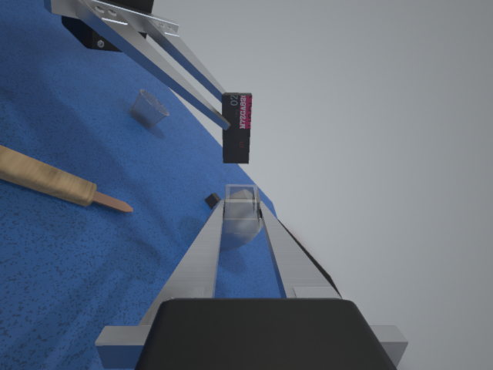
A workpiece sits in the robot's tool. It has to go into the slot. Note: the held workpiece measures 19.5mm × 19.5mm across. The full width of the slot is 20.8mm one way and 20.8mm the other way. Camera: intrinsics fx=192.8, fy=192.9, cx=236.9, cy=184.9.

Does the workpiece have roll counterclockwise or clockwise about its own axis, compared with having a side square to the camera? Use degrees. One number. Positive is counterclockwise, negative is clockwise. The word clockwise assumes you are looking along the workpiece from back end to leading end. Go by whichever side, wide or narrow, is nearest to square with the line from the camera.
-2
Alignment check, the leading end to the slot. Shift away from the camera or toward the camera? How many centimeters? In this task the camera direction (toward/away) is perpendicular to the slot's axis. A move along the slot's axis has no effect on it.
0.3 cm toward
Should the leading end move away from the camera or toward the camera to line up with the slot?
Toward
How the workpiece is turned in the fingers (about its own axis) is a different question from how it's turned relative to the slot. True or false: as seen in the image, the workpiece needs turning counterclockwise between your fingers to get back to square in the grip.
False
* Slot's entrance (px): (241, 192)
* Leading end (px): (236, 159)
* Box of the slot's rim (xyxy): [229, 186, 255, 199]
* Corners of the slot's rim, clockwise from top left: (230, 186), (253, 186), (255, 199), (229, 199)
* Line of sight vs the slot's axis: 59 degrees
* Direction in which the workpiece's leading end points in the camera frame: [-0.02, 0.87, 0.49]
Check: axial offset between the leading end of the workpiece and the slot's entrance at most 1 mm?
No
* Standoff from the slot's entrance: 2.9 cm
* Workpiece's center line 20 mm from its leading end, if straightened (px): (236, 133)
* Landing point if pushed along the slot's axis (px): (235, 190)
